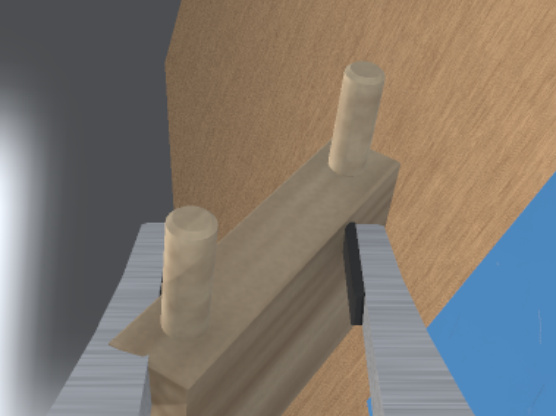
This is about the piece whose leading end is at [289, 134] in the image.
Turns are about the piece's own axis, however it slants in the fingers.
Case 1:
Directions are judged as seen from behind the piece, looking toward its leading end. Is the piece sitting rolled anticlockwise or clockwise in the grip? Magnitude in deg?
32 degrees anticlockwise
